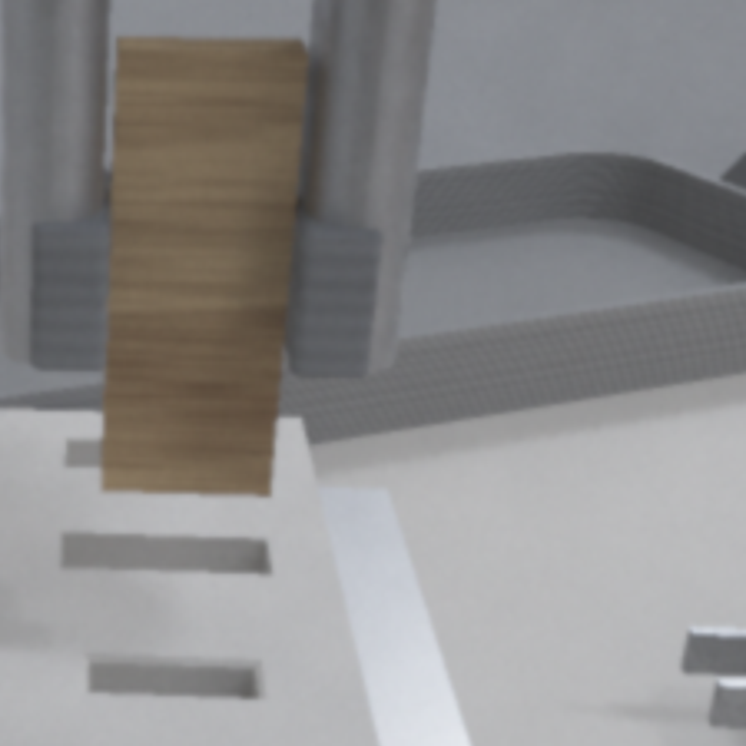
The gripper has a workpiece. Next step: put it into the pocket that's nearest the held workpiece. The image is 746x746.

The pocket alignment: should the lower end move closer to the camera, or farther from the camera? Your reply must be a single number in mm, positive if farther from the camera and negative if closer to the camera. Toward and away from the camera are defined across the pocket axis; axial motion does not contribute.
+1
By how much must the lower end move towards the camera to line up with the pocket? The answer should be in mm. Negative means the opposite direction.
-1
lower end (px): (184, 482)
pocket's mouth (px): (172, 675)
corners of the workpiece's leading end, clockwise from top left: (100, 468), (266, 473), (271, 497), (100, 492)
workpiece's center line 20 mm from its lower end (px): (195, 305)
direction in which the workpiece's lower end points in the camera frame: [0.00, 0.89, 0.45]
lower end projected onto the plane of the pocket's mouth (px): (172, 678)
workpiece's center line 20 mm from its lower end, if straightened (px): (195, 305)
